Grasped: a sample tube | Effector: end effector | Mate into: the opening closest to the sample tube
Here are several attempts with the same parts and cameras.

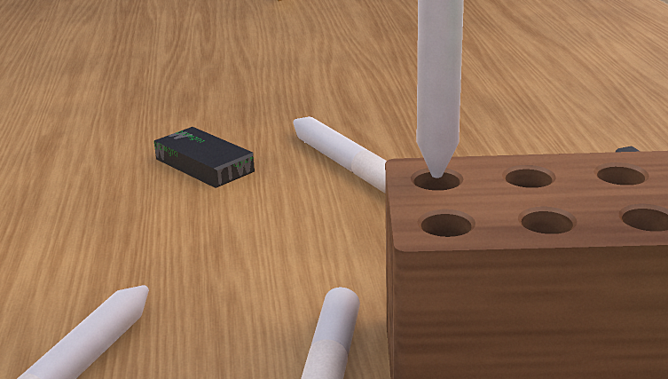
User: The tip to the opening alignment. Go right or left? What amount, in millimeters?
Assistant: 0 mm
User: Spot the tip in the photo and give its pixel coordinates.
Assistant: (436, 175)
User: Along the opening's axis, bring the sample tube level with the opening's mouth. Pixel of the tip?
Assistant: (436, 178)

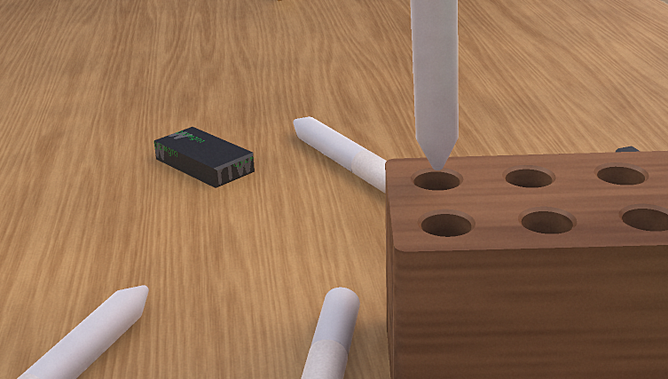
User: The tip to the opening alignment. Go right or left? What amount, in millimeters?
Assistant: 0 mm
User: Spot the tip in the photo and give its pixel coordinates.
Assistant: (437, 167)
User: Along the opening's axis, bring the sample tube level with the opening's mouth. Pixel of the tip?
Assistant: (437, 178)
